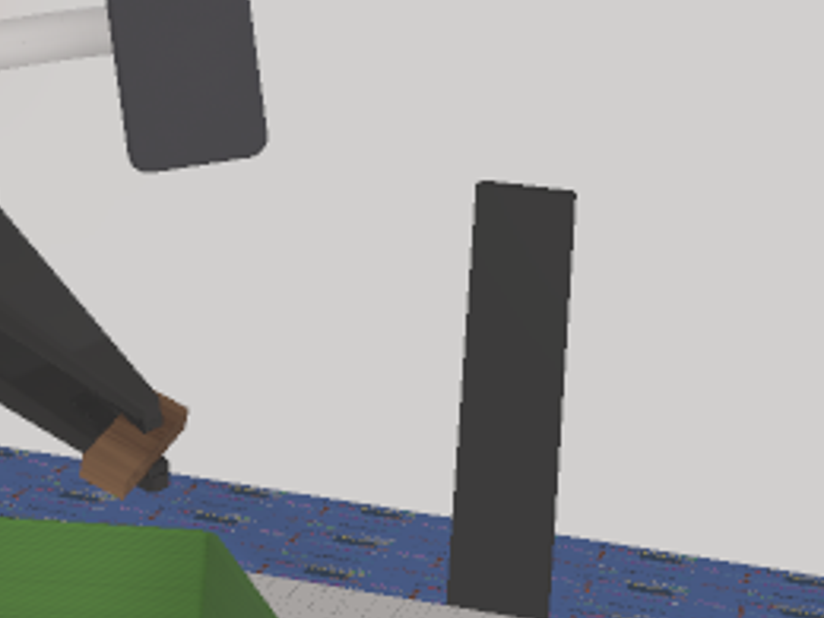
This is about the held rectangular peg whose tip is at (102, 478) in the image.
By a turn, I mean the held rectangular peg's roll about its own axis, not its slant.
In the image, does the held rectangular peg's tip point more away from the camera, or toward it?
toward
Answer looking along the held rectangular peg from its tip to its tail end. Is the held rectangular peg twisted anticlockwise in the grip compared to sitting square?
no
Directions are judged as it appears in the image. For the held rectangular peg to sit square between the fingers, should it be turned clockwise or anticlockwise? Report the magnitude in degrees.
19 degrees anticlockwise
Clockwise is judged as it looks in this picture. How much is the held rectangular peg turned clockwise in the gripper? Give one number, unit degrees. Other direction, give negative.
19
